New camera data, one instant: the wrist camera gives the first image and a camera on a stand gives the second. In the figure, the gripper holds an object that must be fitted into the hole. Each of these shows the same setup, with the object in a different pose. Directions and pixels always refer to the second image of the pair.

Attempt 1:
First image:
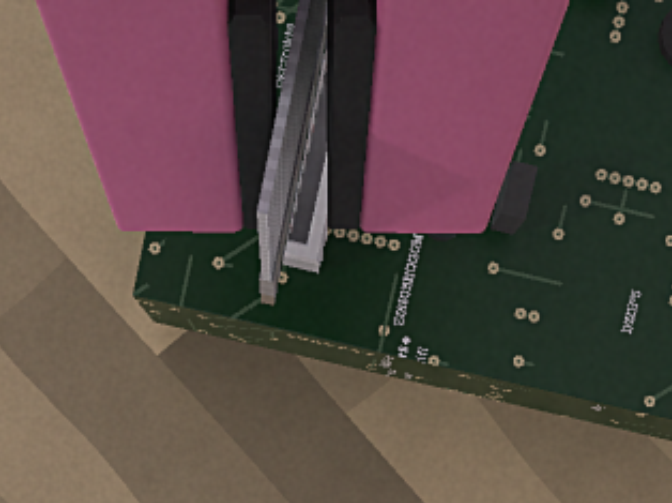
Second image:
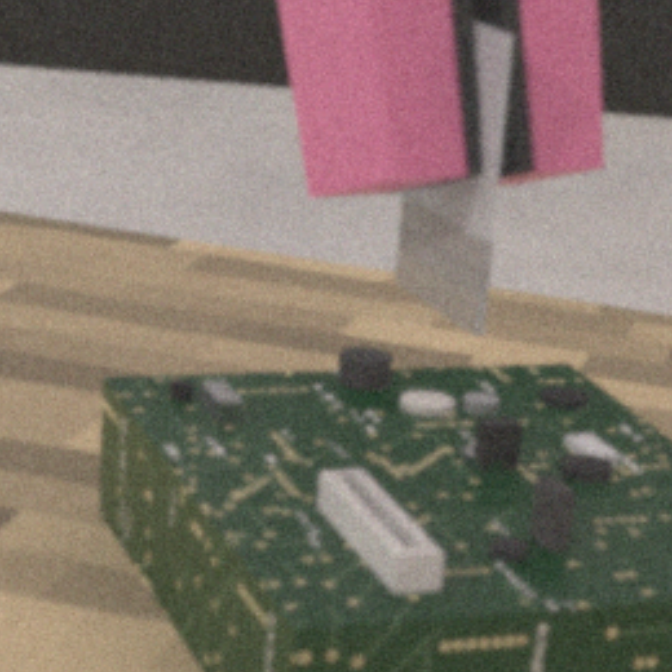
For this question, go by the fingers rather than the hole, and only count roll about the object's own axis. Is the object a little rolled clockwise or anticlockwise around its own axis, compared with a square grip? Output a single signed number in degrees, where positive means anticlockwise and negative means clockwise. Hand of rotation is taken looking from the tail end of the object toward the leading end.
-12
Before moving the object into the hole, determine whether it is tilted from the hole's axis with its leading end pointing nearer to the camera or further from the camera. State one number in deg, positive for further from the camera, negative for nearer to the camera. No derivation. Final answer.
-2
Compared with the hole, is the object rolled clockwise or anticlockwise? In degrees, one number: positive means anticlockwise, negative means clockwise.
1
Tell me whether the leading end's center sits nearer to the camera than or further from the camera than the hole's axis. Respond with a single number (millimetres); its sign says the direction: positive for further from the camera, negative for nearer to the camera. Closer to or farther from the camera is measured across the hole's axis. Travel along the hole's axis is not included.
-11.1
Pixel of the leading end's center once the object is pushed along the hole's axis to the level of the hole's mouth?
[414, 546]

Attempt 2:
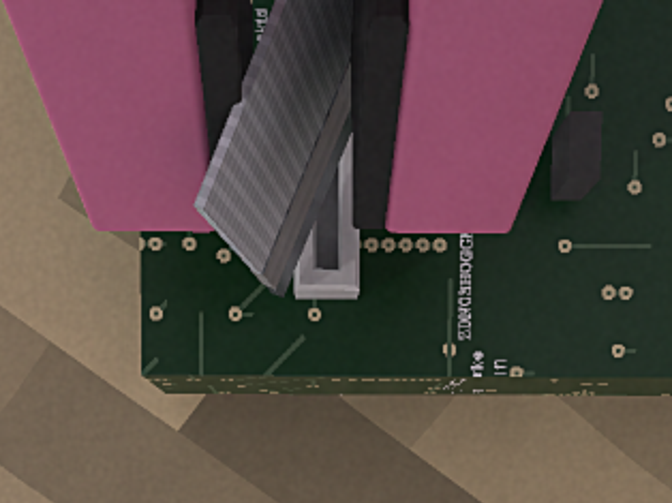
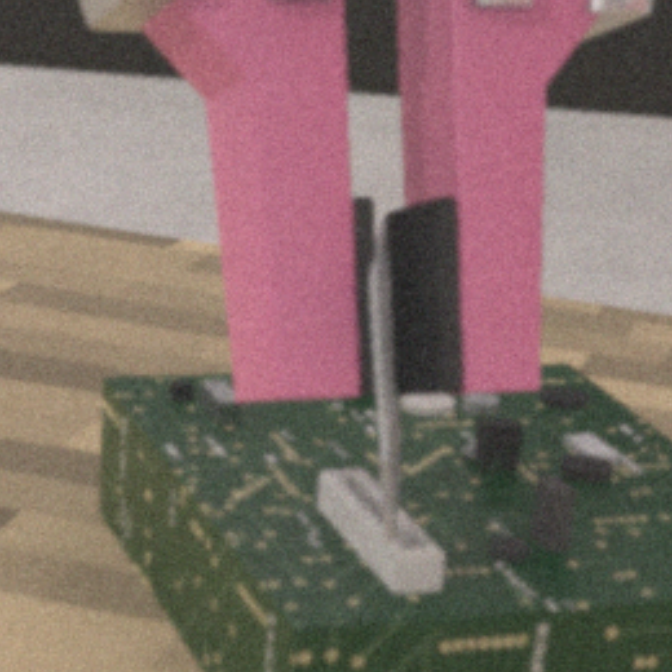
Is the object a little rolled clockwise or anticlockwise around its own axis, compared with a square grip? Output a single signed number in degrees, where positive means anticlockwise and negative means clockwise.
-23
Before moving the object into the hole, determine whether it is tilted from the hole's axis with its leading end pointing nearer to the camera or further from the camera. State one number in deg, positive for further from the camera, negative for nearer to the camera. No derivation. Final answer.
2
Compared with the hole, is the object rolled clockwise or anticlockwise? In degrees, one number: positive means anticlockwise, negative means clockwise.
-23
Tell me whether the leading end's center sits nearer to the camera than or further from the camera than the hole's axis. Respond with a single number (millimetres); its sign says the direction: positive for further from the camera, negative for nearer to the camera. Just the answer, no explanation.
-3.7
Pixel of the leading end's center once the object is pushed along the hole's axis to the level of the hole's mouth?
[392, 520]

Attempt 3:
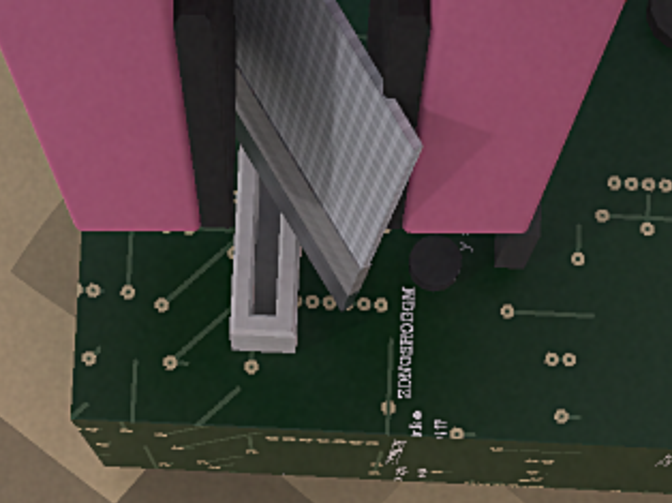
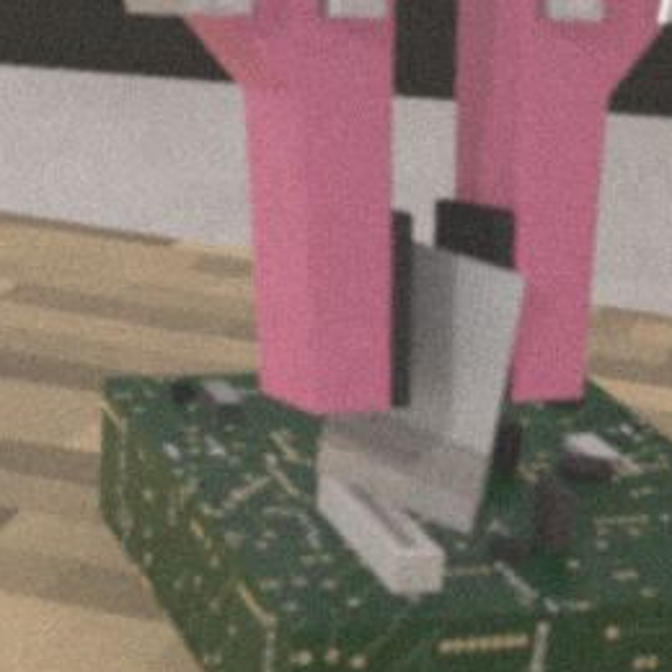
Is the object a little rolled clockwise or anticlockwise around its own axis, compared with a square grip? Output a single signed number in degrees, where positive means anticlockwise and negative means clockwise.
32
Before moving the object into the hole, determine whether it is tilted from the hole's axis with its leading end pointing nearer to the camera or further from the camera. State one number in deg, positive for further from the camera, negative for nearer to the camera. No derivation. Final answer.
-2
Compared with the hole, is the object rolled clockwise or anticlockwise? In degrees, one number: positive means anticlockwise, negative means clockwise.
34
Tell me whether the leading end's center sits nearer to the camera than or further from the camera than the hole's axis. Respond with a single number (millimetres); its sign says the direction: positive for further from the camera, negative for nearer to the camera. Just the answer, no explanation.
-1.4
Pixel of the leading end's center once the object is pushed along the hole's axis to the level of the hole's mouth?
[392, 513]
